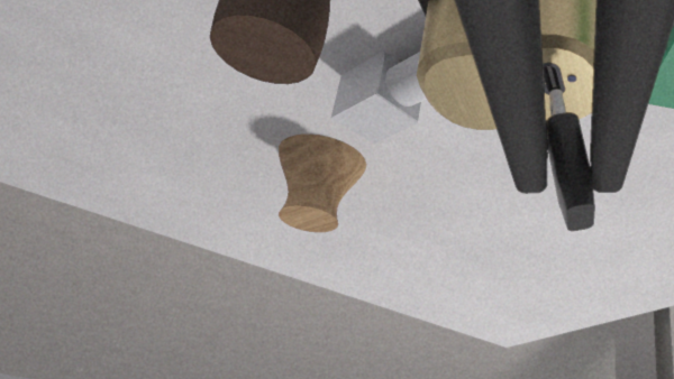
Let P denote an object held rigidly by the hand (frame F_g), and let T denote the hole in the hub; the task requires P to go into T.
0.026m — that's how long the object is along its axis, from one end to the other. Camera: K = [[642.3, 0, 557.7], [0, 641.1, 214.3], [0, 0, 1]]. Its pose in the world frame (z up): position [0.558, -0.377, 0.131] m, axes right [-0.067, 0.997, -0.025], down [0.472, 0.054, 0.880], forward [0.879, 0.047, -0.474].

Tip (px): [555, 101]
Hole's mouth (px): [551, 79]
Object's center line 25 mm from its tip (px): [579, 213]
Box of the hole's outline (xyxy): [542, 65, 560, 93]
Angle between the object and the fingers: 89.0°
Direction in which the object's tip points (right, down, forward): [-0.17, -0.88, 0.44]

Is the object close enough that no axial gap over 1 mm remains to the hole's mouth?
No
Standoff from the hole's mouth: 7.5 mm
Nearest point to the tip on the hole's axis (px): [550, 108]
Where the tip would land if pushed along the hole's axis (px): [556, 72]

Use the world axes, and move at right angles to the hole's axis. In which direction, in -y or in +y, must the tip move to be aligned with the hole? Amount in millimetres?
-y, 0.9 mm

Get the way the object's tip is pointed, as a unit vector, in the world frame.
[-0.02, -0.20, -0.98]

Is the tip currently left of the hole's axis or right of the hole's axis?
Right

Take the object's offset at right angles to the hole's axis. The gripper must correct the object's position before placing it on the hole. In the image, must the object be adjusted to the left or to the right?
To the left

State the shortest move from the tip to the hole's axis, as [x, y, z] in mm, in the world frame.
[2.4, -0.9, 0.0]

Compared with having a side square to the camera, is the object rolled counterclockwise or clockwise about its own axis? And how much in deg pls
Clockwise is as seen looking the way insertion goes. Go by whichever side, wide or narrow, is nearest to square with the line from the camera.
Clockwise, 6.1°

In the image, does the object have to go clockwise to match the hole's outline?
No.

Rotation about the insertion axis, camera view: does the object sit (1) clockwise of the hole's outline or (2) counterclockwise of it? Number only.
1

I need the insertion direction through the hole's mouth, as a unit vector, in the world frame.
[0.00, 0.00, -1.00]
